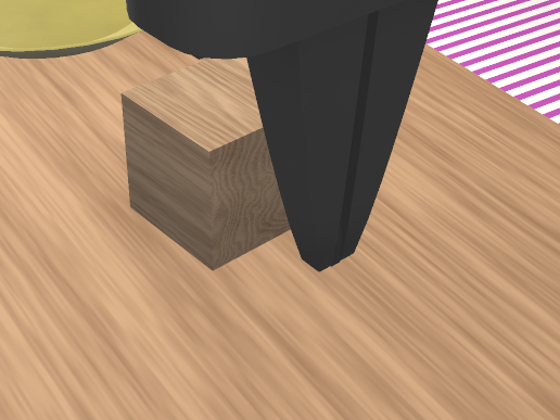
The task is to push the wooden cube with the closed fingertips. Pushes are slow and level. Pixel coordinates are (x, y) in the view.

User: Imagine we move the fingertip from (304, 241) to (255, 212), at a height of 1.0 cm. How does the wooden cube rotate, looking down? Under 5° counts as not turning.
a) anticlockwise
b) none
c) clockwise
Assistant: b
